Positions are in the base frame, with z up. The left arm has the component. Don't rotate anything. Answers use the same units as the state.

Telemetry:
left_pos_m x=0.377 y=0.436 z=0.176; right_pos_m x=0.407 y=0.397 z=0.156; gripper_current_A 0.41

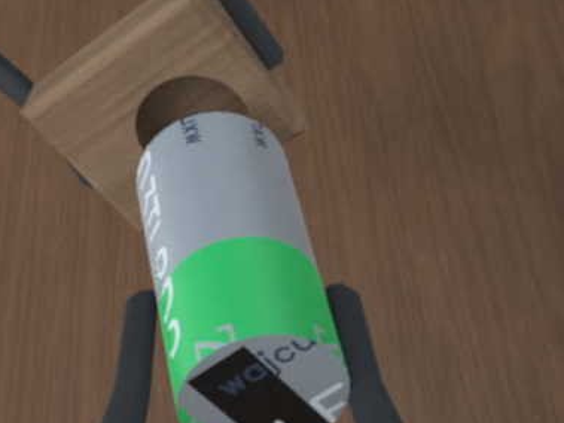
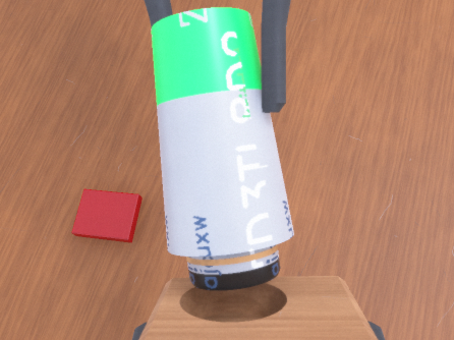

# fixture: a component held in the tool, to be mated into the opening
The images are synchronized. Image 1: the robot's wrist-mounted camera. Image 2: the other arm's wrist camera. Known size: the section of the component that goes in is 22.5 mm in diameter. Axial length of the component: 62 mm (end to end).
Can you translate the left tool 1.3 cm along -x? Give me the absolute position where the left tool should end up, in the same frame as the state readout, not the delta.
x=0.364 y=0.436 z=0.176

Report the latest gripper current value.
0.41 A
